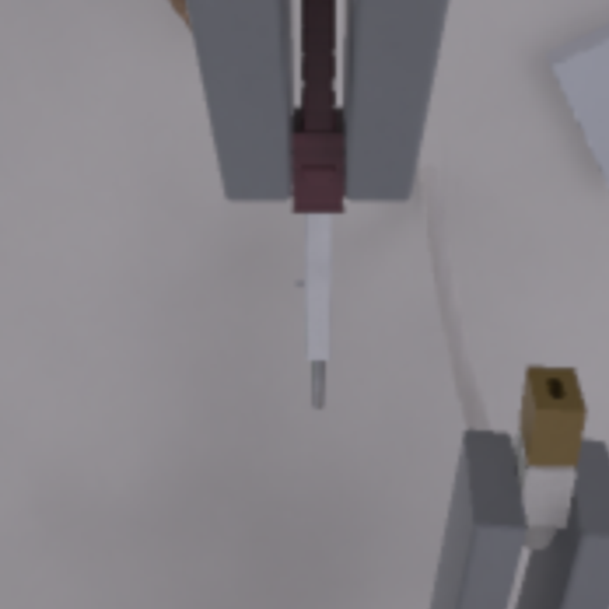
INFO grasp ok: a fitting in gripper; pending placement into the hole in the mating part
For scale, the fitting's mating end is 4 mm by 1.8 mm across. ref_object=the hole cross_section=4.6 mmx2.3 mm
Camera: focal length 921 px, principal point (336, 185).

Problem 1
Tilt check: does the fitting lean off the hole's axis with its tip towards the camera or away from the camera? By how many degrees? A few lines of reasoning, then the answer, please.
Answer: Tip at (318, 399)
50 mm back along its center line: (318, 52)
If it were straight, that would be at (318, 52)
The difference has a component of 0.0 px towards the camera
At about 3.48 px/mm, that's 0.0 / 3.48 = 0.0 mm
Its back end leans asin(0.0 / 50) = 0° that way
So: 0°
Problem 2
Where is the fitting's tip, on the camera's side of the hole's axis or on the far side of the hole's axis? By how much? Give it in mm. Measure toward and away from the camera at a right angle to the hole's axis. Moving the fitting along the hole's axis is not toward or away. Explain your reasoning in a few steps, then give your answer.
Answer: Tip at (318, 399), hole at (555, 387)
Gap along the axis ≈ 2.4 mm
Pushed straight in, it lands at (318, 413)
Its miss has a component of 51.8 px towards the camera
Scale that way ≈ 4.81 px/mm
Offset = 51.8 / 4.81 = 10.8 mm
So: 10.8 mm to the camera's side
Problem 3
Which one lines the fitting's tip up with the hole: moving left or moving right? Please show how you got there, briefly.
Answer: Tip at (318, 399), hole at (555, 387)
Gap along the axis ≈ 2.4 mm
Pushed straight in, it lands at (318, 413)
Its miss has a component of 234.9 px left
Scale that way ≈ 7.19 px/mm
Offset = 234.9 / 7.19 = 32.7 mm
So: right
